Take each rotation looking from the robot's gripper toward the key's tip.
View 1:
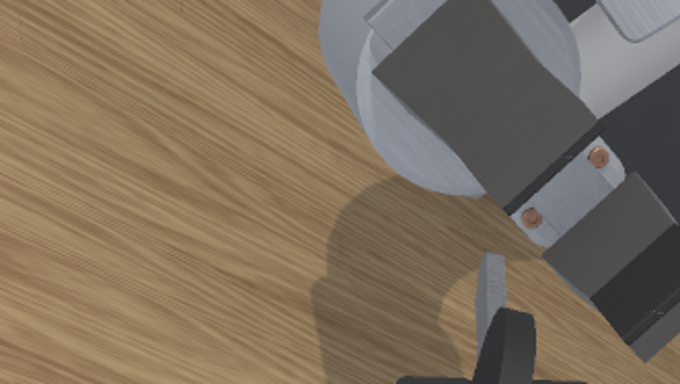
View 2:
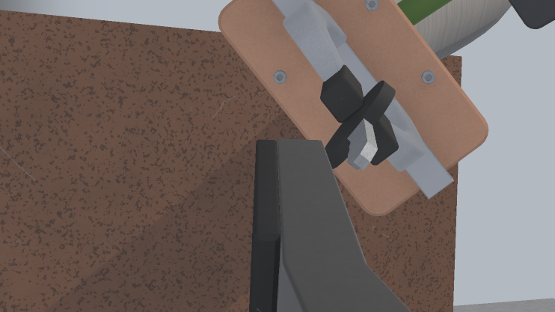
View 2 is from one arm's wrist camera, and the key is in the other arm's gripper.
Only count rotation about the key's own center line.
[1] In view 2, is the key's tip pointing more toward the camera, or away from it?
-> toward
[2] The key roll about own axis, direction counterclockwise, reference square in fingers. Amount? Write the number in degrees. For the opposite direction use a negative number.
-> -13
